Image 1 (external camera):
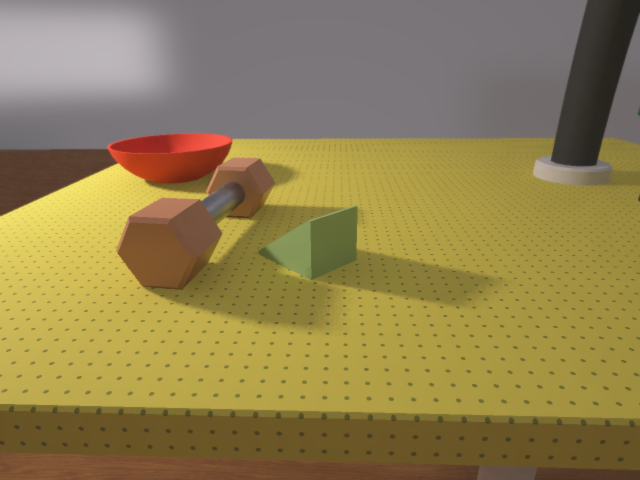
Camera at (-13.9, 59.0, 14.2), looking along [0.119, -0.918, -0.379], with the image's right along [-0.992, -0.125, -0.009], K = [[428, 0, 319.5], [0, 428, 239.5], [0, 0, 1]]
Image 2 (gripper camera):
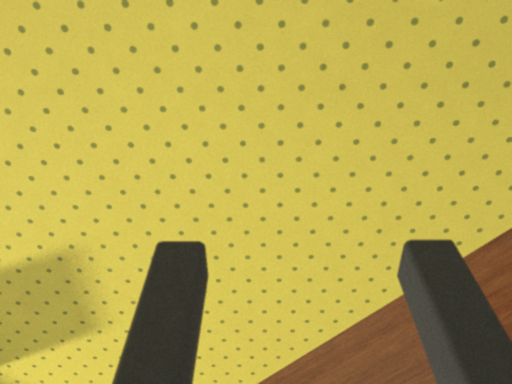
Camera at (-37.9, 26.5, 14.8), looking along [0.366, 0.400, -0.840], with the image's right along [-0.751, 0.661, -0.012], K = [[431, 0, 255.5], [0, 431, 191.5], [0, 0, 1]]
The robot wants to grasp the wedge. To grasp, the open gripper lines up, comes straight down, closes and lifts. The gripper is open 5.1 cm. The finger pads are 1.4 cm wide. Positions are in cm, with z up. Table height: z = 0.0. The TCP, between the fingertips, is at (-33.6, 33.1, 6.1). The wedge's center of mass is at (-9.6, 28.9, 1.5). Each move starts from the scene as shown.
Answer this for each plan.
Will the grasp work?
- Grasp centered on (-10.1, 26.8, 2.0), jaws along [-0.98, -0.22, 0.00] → No.
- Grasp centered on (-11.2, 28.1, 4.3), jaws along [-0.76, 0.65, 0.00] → No.
